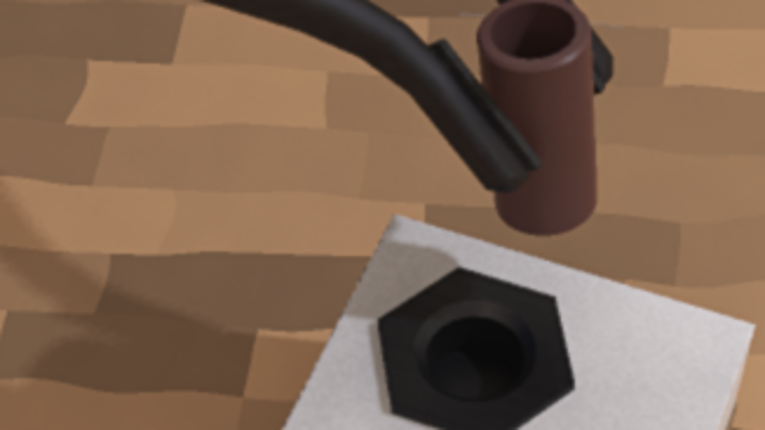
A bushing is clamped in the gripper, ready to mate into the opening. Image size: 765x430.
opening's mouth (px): (475, 350)
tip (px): (546, 198)
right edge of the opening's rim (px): (524, 352)
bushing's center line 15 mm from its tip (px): (539, 118)
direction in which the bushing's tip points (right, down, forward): [0.10, 0.60, 0.80]
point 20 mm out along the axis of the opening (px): (476, 268)
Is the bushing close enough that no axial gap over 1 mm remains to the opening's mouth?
no
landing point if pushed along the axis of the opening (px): (539, 289)
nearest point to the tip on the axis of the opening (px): (476, 262)
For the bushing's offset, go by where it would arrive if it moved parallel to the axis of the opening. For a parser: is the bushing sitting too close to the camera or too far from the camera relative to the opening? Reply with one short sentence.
It is too far from the camera.
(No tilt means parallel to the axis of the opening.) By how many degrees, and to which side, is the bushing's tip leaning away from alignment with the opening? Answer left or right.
6 degrees, right
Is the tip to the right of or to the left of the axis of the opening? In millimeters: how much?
right, 9.2 mm
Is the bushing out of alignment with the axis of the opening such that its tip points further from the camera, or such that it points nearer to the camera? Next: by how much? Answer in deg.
nearer, 5 degrees
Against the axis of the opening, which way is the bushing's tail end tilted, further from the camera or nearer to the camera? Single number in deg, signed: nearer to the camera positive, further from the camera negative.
-5
